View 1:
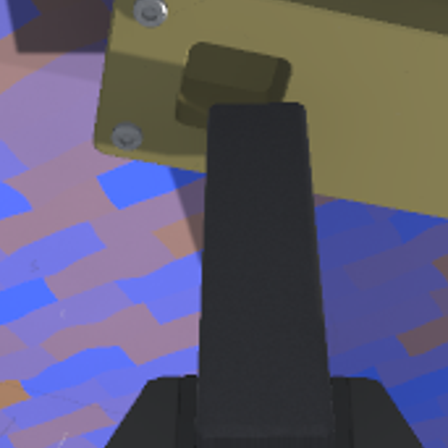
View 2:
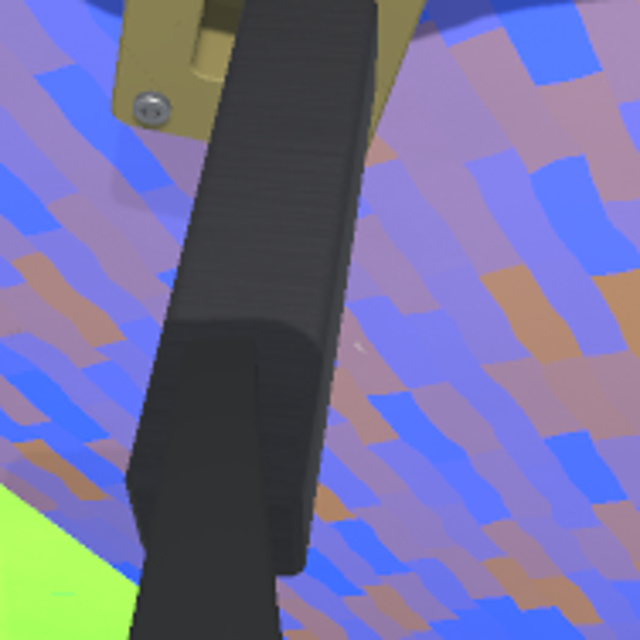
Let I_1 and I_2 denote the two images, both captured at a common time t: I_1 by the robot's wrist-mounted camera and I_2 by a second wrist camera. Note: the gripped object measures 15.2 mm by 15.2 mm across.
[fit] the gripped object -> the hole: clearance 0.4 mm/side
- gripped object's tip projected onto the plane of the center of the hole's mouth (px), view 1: [257, 127]

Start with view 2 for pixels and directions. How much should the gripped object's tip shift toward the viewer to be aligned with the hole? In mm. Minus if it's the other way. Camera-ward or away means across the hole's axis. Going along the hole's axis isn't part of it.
-5
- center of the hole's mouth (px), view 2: [263, 42]

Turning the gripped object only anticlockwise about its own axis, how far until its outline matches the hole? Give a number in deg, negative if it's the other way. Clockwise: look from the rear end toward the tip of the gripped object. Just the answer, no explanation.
-14

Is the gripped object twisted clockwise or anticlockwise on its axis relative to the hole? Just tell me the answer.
anticlockwise
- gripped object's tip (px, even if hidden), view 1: [257, 140]
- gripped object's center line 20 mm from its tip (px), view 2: [288, 162]
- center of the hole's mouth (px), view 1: [231, 94]
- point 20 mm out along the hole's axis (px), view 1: [228, 174]
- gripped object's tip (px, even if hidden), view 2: [312, 39]

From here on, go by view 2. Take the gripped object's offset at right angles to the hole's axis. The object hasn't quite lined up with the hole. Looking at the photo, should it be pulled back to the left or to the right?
It should be pulled back to the left.

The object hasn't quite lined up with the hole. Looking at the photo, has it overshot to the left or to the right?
It has overshot to the right.
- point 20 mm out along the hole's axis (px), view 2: [242, 163]
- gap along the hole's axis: 4 mm
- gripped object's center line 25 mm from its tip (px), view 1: [259, 243]
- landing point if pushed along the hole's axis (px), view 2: [315, 18]
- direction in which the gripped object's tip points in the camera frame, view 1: [0.00, -0.68, 0.73]
